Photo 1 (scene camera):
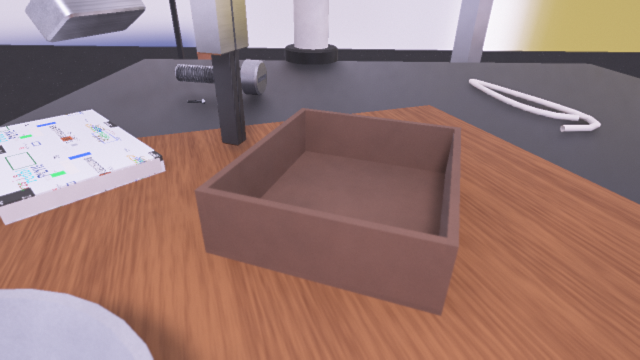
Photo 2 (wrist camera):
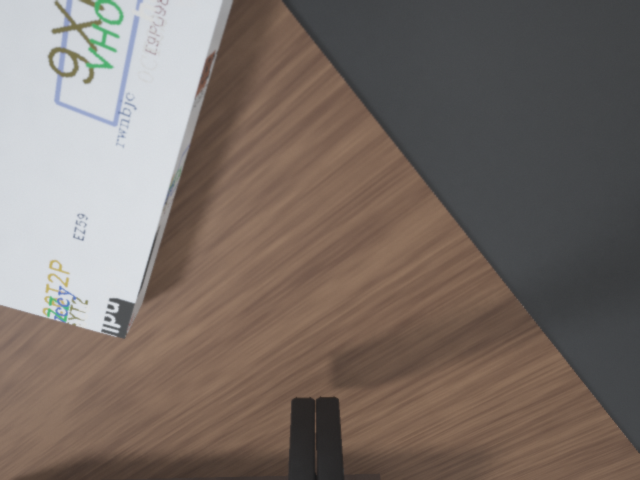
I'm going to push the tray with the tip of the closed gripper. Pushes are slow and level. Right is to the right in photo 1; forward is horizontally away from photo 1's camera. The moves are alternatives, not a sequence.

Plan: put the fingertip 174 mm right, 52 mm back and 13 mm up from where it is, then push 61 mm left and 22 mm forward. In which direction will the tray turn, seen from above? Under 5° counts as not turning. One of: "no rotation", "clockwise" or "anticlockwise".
anticlockwise

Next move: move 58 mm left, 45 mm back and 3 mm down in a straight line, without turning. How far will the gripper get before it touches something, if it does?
About 43 mm

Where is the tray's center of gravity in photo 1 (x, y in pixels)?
(350, 190)
